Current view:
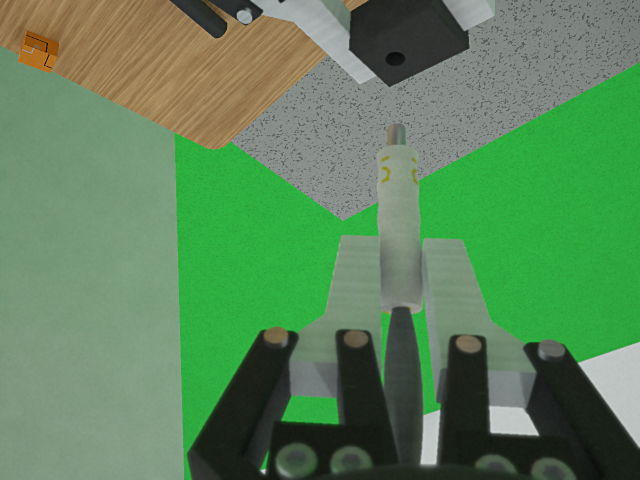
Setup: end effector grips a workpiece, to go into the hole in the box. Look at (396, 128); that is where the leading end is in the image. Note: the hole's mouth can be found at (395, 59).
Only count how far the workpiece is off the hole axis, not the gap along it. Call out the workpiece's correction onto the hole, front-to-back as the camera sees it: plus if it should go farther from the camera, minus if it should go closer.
-1.2 mm

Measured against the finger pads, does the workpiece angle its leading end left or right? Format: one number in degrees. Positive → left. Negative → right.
2

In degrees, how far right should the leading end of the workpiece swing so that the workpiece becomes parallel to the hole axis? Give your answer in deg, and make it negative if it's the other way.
2

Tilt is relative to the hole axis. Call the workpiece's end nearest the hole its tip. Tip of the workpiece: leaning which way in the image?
Left

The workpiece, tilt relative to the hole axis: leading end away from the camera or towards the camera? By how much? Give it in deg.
towards, 2°

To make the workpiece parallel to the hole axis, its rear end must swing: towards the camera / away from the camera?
towards
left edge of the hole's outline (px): (385, 59)
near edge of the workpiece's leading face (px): (396, 123)
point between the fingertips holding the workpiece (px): (400, 253)
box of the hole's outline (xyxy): [385, 51, 405, 66]
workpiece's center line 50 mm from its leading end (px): (400, 300)
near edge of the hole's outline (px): (395, 51)
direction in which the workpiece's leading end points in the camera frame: [0.03, -0.92, 0.40]
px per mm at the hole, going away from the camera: 2.4
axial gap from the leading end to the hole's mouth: 24.0 mm
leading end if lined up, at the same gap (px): (394, 125)
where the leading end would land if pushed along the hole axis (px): (397, 61)
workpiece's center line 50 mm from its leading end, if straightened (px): (395, 298)
